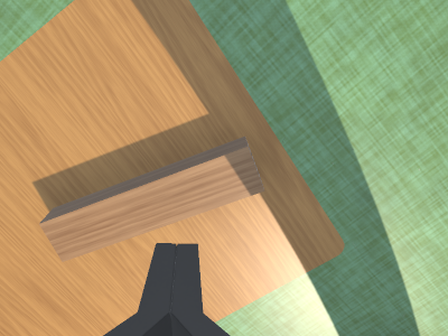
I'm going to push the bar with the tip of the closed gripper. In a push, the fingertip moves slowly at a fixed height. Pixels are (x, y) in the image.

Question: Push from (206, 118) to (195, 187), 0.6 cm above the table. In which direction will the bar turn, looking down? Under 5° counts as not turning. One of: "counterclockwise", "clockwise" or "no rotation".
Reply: clockwise
